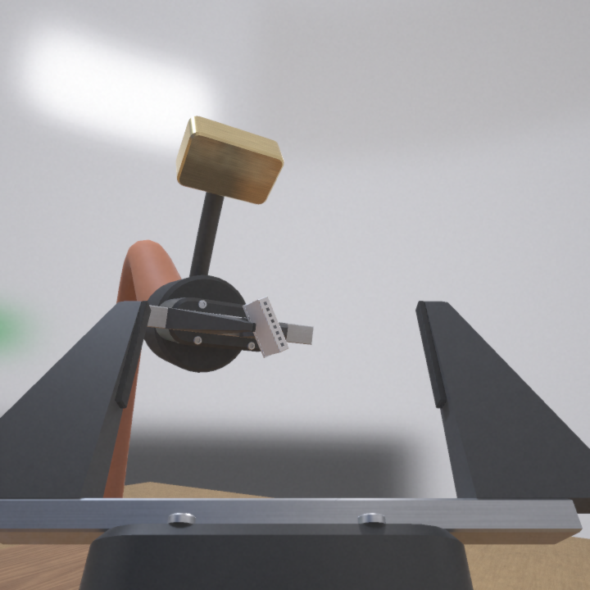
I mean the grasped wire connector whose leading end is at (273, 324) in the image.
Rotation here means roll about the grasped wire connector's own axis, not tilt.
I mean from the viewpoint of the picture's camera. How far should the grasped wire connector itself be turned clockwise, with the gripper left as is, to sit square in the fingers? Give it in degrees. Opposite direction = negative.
27.6
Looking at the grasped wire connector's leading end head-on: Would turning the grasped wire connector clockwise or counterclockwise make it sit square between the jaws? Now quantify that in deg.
clockwise, 27.6°
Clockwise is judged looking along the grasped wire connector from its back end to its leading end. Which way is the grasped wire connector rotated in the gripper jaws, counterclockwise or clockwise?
clockwise
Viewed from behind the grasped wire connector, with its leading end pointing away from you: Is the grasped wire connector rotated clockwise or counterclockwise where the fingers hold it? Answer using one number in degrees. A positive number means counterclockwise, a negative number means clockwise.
-27.6
